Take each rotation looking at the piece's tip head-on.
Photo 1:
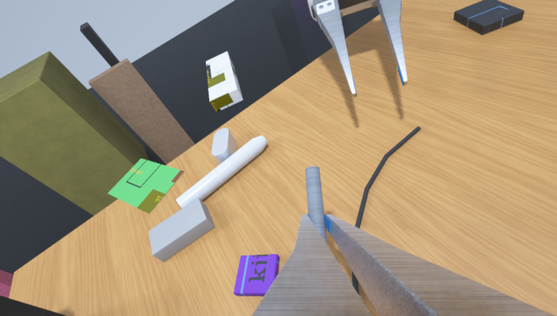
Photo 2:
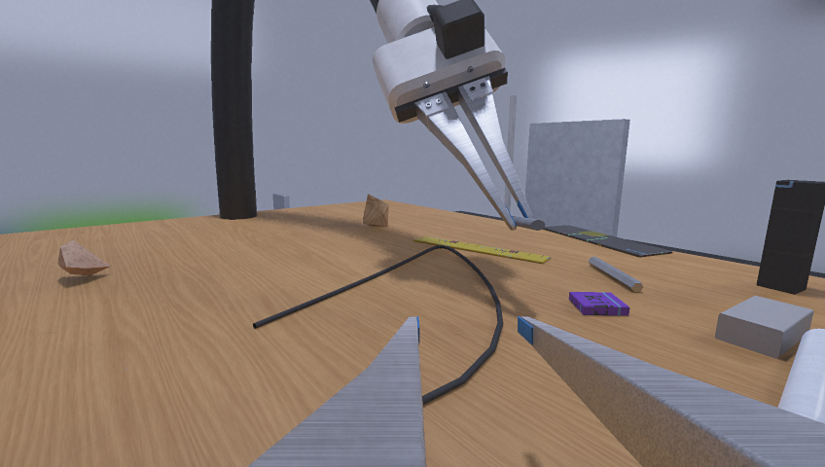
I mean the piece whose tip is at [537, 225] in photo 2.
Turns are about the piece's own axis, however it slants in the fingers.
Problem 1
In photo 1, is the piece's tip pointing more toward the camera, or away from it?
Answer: away
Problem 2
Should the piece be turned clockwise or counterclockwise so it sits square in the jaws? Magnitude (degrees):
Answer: 17° counterclockwise
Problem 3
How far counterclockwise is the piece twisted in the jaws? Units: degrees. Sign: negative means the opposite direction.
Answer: -17
